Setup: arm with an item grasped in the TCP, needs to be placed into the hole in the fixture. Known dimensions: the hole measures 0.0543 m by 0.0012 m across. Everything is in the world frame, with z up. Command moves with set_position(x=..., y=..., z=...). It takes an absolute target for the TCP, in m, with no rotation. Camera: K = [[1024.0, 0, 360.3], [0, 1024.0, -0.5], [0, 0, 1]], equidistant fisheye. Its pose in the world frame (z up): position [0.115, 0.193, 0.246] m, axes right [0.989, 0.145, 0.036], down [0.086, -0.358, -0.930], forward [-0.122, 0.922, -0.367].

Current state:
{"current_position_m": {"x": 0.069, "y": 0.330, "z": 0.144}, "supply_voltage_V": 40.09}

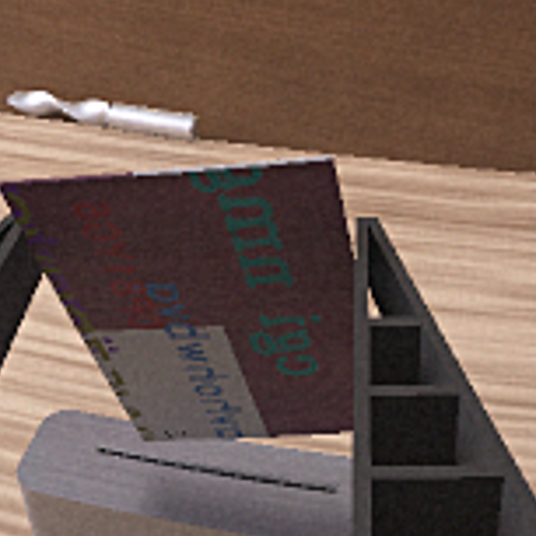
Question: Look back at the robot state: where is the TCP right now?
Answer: {"x": 0.069, "y": 0.330, "z": 0.144}
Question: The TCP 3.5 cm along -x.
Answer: set_position(x=0.034, y=0.330, z=0.144)
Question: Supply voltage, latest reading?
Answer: 40.09 V
